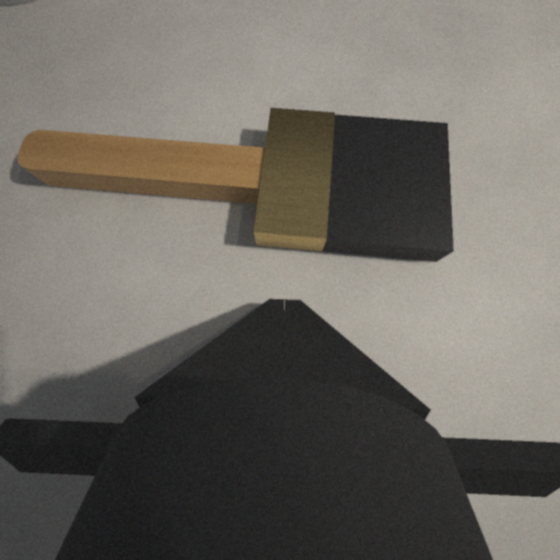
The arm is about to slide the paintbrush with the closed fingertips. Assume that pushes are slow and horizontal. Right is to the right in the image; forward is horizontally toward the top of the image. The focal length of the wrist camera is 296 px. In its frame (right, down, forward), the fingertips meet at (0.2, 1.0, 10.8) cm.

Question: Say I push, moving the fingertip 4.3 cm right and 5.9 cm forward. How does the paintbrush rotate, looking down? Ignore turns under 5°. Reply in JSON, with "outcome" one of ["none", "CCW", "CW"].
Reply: {"outcome": "CCW"}

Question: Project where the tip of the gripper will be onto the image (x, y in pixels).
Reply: (388, 164)

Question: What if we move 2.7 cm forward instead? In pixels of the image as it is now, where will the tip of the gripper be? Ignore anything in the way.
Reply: (284, 238)

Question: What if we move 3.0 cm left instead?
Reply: (201, 307)

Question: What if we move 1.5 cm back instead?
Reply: (284, 350)
